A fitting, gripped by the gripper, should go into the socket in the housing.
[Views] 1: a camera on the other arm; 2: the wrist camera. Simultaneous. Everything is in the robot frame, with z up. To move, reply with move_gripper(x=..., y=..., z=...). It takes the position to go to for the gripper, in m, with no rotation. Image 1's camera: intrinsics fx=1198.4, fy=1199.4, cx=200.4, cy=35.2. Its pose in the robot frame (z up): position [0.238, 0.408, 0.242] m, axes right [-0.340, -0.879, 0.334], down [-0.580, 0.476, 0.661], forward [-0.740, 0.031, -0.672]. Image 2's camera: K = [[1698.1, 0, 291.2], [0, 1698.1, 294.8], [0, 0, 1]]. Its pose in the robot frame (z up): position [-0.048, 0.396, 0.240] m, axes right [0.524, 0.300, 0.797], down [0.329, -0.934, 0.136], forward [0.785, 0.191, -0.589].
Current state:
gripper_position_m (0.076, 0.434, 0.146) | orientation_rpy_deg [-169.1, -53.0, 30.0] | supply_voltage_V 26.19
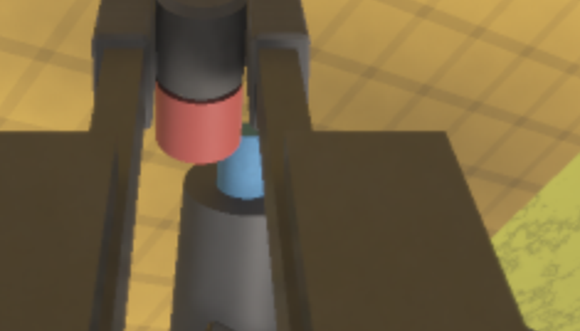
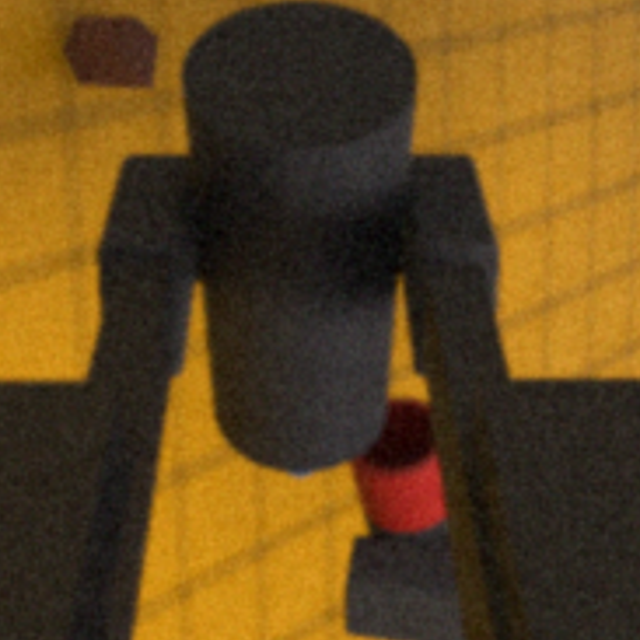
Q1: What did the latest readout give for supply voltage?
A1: 26.19 V
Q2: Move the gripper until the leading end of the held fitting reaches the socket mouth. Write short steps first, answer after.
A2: Now at (0.076, 0.434, 0.146)
Move by (0.010, 0.006, 0.005)
x: 0.076 + 0.010 = 0.086
y: 0.434 + 0.006 = 0.440
z: 0.146 + 0.005 = 0.151
=> move_gripper(x=0.086, y=0.440, z=0.151)
